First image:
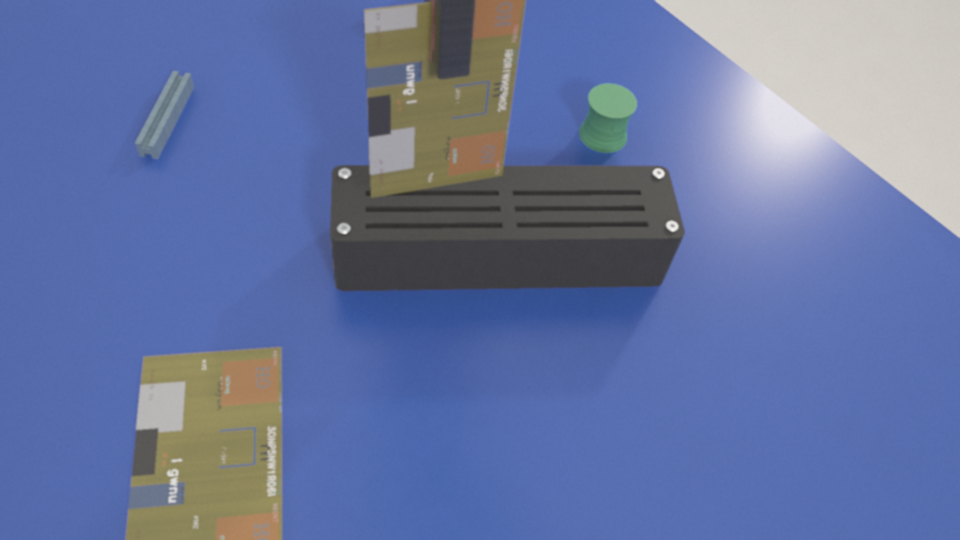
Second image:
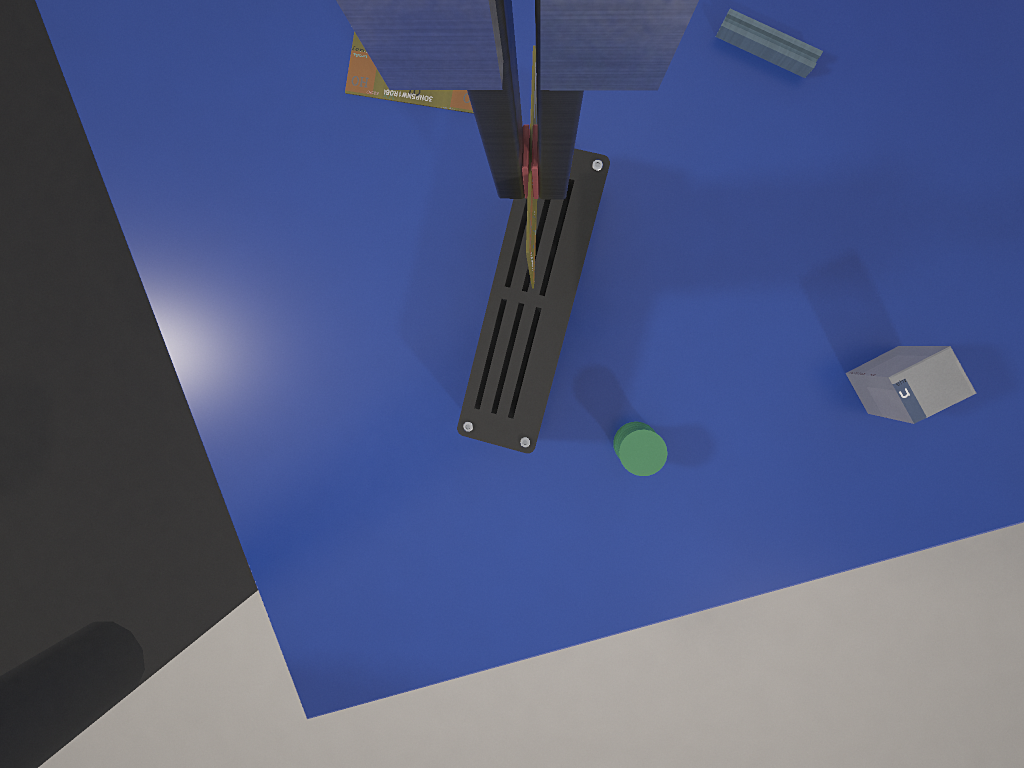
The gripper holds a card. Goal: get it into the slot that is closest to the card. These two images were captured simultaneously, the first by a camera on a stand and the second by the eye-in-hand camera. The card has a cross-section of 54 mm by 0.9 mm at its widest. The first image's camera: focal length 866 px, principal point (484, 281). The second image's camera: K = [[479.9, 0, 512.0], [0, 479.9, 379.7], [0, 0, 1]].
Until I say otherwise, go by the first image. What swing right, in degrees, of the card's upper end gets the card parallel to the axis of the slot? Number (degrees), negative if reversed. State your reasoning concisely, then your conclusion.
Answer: Tip at (437, 186)
50 mm back along its center line: (442, 88)
If it were straight, that would be at (443, 91)
The difference has a component of 1.4 px left
At about 2.85 px/mm, that's 1.4 / 2.85 = 0.5 mm
Its upper end leans asin(0.5 / 50) = 1° that way, so its tip points right
=> 1
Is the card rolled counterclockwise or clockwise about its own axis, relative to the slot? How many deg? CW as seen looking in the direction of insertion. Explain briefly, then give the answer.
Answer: Across its tip, its midline runs from (374, 196) to (498, 175)
Matched to the slot, that would run from (372, 186) to (501, 185)
So it's rolled about 12° counterclockwise
=> 12 degrees counterclockwise
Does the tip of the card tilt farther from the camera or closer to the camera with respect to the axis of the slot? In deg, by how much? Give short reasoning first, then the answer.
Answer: Tip at (437, 186)
50 mm back along its center line: (442, 88)
If it were straight, that would be at (443, 91)
The difference has a component of 3.8 px farther from the camera
At about 1.97 px/mm, that's 3.8 / 1.97 = 1.9 mm
Its upper end leans asin(1.9 / 50) = 2° that way, so its tip points closer to the camera
=> 2 degrees closer
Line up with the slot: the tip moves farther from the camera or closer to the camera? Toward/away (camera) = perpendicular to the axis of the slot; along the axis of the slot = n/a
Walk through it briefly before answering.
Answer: The first image: tip at (437, 186), slot at (433, 209)
The second image: tip at (535, 227), slot at (539, 234)
Let g be the gap along the axis, d the offset away from the first image's camera, and s the offset to the right in the first image
s ≈ 1.0 mm
In the first image it looks 9.3 mm out along the axis: 0.64 g + 0.77 d = 9.3
In the second image it looks -1.1 mm across the axis (right is positive): 0.85 d - 0.52 s = -1.1
Solving: g = 15.4 mm, d = -0.7 mm
=> farther
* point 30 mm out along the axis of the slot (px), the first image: (436, 159)
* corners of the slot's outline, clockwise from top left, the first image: (365, 206), (500, 206), (500, 211), (365, 212)
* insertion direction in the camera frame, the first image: [-0.09, 0.57, 0.82]
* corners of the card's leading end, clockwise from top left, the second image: (536, 168), (538, 168), (534, 285), (532, 285)
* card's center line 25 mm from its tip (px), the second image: (534, 212)
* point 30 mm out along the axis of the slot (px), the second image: (535, 217)
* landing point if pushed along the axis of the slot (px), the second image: (536, 235)
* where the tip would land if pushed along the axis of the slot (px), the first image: (435, 210)
